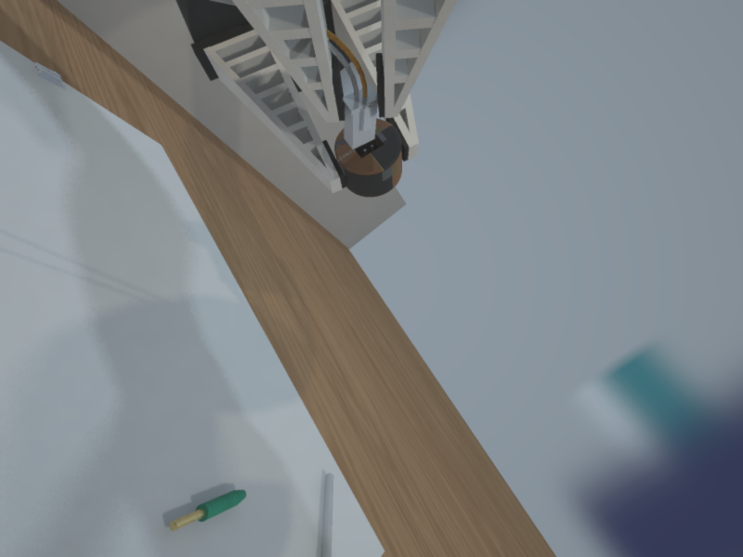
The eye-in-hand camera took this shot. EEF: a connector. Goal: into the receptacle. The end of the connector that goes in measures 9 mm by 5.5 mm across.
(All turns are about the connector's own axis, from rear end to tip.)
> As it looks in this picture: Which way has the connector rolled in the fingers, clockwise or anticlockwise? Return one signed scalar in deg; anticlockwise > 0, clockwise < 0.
29.6
